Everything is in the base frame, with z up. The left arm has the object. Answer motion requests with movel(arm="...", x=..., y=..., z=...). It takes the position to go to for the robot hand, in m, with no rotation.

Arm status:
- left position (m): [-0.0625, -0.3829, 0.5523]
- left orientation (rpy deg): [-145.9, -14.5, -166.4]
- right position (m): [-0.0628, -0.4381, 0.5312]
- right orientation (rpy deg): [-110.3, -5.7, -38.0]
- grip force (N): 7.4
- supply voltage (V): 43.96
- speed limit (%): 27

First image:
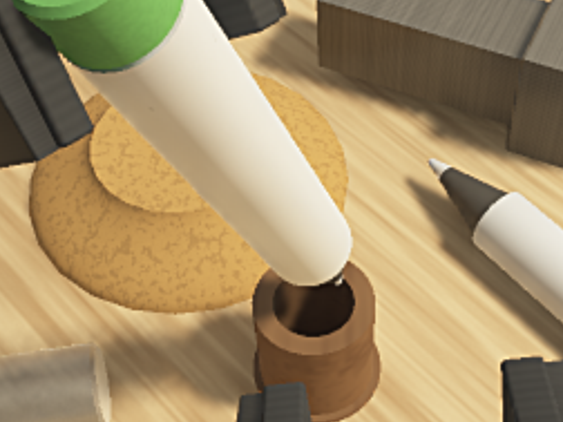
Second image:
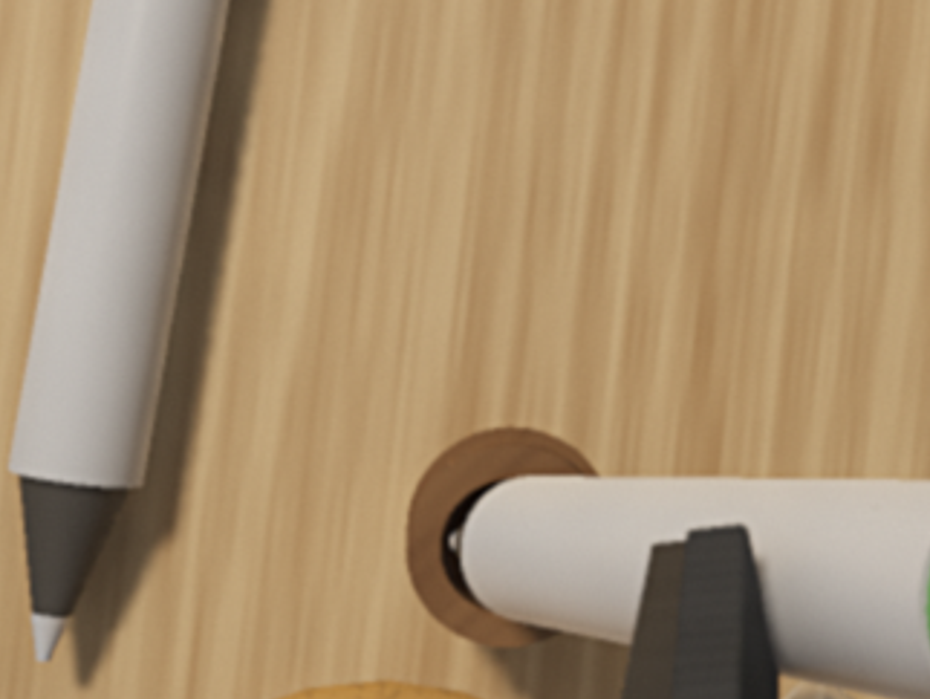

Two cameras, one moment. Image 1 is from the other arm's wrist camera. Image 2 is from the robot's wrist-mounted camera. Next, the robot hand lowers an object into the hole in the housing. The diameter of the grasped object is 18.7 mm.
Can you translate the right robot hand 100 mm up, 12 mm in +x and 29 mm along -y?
movel(arm="right", x=-0.0508, y=-0.4671, z=0.6312)
